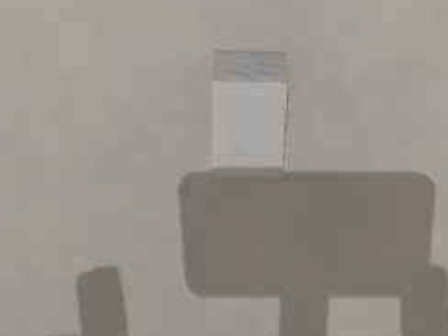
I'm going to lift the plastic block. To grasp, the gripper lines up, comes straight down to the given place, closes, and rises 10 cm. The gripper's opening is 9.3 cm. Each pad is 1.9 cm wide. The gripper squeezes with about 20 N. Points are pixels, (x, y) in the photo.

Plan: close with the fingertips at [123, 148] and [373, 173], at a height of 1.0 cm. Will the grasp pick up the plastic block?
Yes.
